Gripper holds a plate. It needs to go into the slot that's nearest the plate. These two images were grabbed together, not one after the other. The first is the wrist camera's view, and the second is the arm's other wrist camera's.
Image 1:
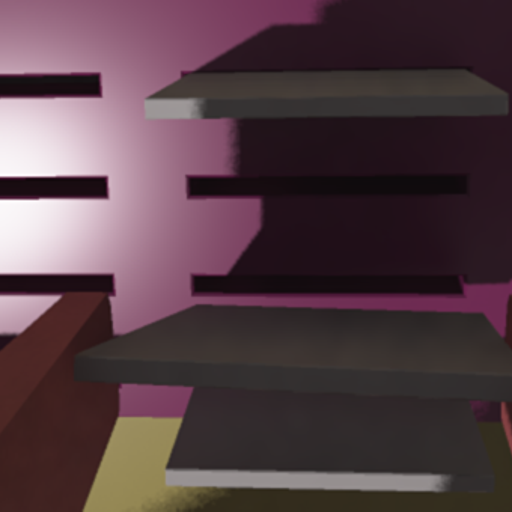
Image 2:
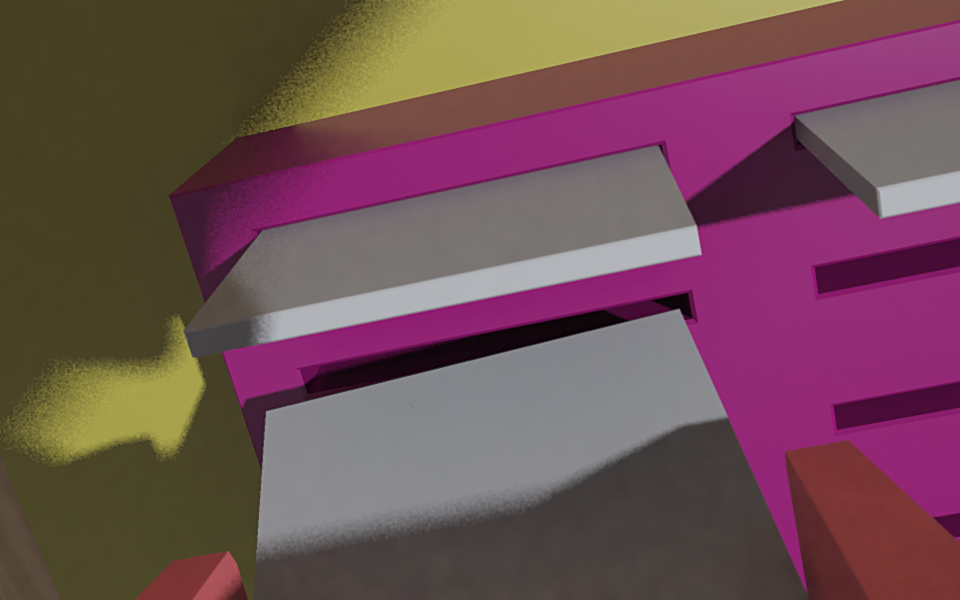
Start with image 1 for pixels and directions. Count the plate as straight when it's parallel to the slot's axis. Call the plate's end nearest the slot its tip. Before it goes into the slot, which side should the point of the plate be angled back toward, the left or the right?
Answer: It should be angled back toward the left.
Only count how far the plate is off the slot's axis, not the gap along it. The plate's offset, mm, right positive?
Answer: 1.5 mm
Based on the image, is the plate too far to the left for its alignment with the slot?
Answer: No
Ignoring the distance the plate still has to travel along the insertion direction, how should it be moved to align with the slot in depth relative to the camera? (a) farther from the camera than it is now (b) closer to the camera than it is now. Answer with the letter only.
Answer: b
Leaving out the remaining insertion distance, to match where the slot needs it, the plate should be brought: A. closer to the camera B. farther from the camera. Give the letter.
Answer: A
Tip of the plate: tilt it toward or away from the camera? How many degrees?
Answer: Toward, 16°
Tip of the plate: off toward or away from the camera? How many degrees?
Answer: Away, 16°
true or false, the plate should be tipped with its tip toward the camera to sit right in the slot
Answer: true
